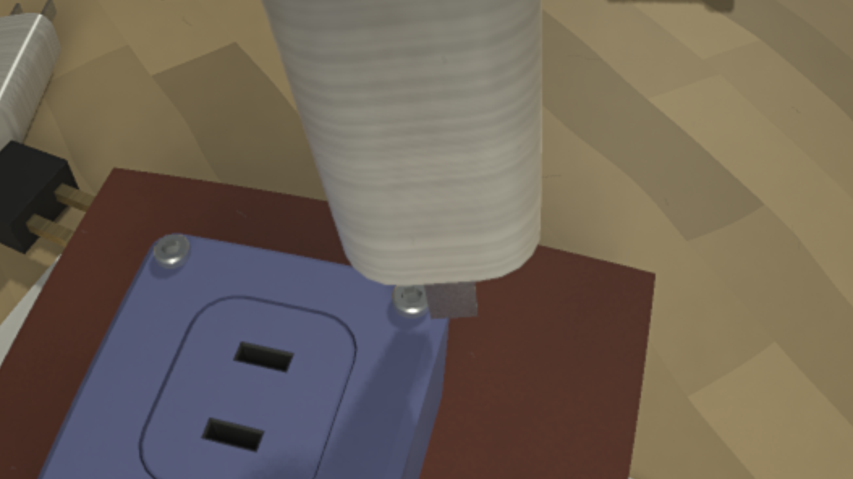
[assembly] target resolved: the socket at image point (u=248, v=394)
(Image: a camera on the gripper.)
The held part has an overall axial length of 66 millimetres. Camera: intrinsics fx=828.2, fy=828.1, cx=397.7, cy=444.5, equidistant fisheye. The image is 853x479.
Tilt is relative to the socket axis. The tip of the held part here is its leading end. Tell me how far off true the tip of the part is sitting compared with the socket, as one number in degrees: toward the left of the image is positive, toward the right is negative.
-8°
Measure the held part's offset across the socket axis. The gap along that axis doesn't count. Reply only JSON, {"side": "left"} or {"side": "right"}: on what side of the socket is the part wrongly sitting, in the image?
{"side": "right"}
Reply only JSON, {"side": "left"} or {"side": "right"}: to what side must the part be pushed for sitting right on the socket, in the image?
{"side": "left"}
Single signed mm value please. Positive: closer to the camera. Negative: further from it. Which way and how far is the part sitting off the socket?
-11.5
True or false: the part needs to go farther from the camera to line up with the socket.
False
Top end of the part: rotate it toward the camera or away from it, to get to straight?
Away
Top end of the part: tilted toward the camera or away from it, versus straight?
Toward
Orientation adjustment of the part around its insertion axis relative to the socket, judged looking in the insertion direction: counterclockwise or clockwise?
clockwise
